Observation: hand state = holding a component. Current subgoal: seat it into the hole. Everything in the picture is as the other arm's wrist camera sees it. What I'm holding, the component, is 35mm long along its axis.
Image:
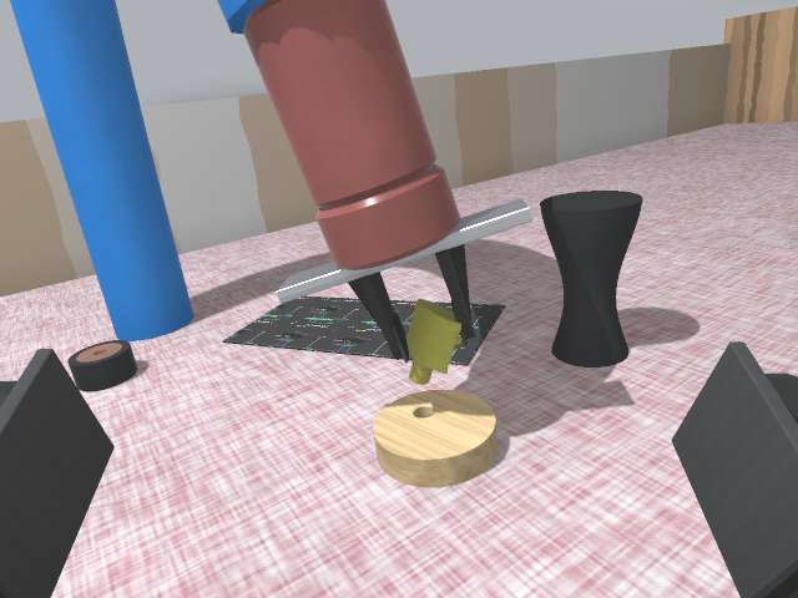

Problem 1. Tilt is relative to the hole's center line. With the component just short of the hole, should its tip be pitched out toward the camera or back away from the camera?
Out toward the camera

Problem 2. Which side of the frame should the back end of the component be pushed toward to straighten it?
Left

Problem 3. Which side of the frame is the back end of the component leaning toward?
Right

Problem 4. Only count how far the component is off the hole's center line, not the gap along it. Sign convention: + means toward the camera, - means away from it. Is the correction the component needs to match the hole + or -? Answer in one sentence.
The correction is -.

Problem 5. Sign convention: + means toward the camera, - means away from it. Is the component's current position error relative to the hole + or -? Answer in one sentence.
The error is +.
